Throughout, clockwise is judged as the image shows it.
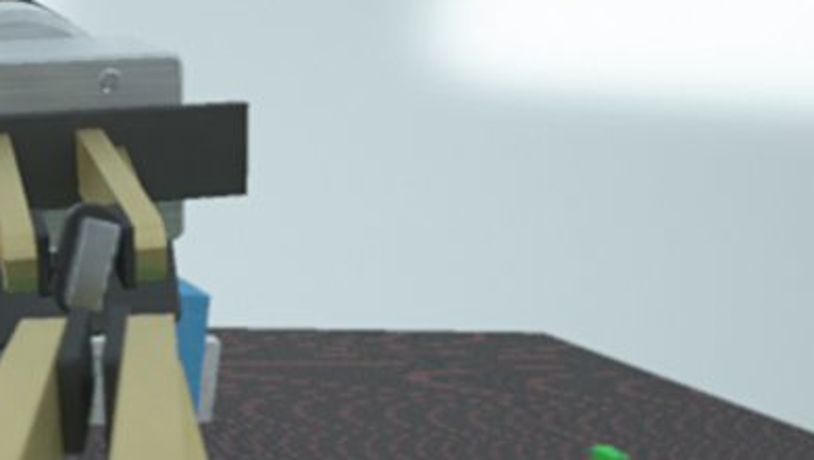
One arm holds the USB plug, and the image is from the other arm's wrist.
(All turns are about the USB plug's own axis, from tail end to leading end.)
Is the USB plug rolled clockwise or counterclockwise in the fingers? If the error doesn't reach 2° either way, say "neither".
clockwise
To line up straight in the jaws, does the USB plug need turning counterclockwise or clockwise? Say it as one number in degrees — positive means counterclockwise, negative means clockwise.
18
